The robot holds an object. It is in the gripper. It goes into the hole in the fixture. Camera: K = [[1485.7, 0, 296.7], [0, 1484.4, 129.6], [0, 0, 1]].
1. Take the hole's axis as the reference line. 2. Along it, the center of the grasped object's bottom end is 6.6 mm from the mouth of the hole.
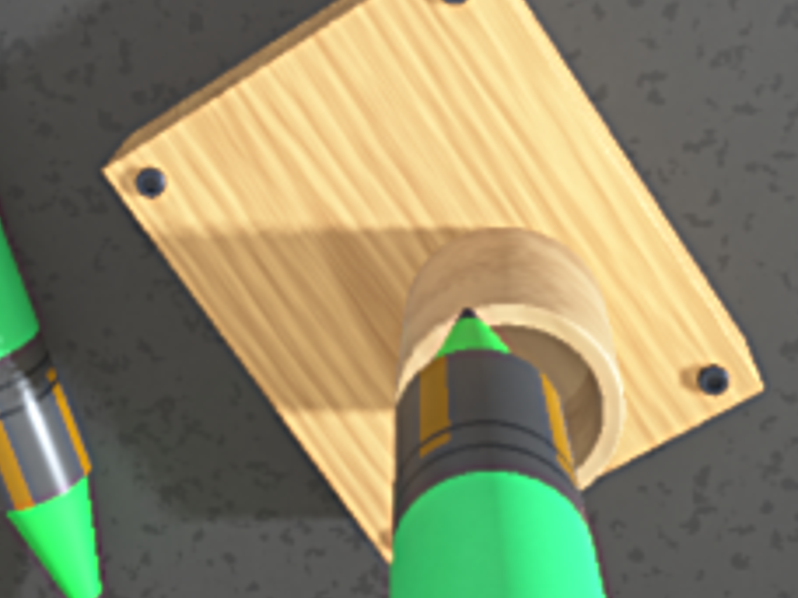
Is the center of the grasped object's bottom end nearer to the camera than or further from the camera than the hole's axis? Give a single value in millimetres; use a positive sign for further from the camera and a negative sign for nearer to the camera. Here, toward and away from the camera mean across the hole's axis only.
-17
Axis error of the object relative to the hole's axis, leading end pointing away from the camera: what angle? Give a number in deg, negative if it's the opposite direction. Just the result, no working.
1
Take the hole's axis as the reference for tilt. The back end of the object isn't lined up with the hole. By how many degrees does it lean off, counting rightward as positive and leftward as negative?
+3°
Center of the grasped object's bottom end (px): (467, 314)
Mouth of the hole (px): (508, 411)
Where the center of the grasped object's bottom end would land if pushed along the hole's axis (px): (468, 294)
